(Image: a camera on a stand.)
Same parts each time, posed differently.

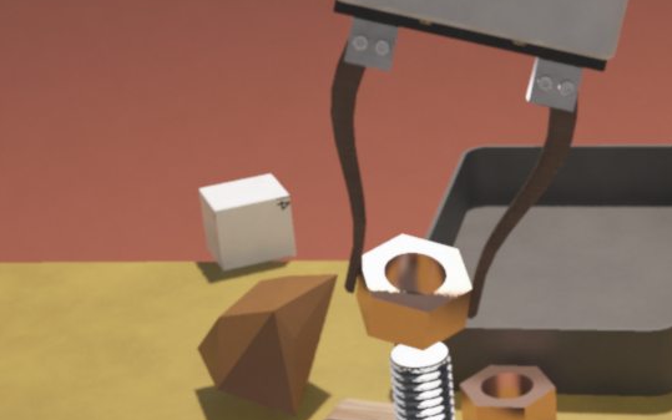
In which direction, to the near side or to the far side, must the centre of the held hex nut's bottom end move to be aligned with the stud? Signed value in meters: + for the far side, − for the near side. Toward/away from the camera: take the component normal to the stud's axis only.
-0.0016
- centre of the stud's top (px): (419, 352)
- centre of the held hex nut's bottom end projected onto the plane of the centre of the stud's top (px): (413, 351)

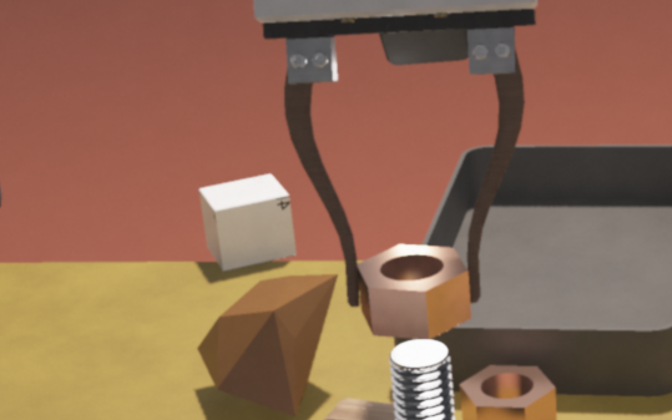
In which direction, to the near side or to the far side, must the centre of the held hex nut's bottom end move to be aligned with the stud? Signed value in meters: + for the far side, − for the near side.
0.0000
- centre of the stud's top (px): (419, 352)
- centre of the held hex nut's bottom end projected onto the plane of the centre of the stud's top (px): (419, 352)

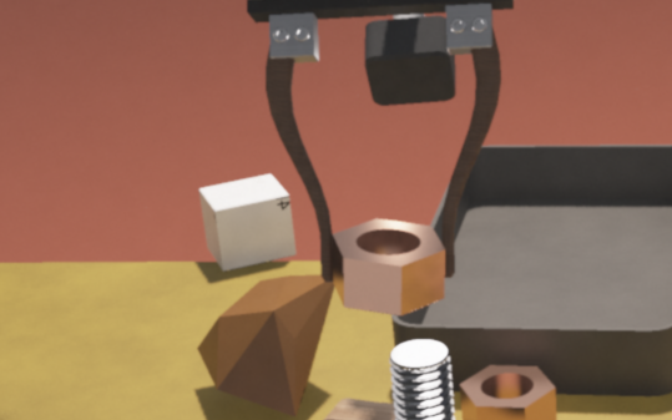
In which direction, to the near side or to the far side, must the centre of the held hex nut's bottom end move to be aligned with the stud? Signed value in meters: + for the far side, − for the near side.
0.0025
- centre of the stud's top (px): (419, 352)
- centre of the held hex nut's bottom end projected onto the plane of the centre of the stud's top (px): (394, 358)

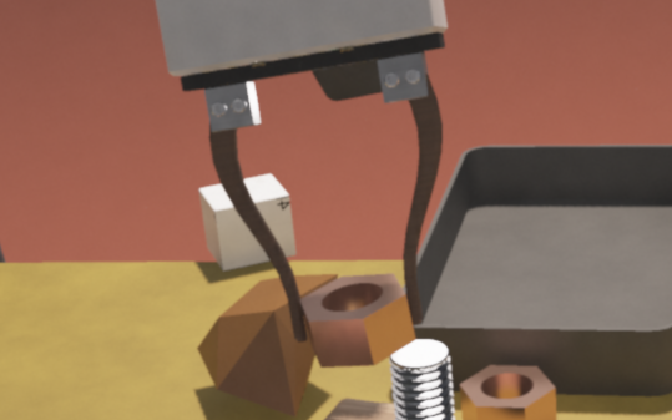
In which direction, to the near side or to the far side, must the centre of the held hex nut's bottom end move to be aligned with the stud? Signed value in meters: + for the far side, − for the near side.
-0.0074
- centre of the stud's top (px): (419, 352)
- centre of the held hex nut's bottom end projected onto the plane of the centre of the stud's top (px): (363, 349)

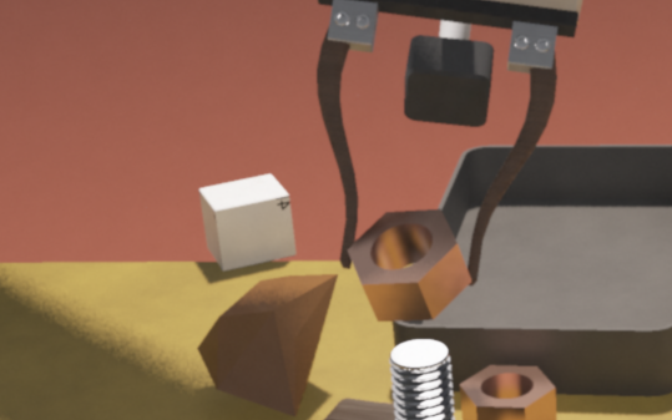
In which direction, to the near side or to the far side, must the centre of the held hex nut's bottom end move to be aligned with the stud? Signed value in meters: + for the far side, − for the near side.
0.0015
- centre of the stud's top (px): (419, 352)
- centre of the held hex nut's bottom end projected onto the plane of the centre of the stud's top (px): (423, 354)
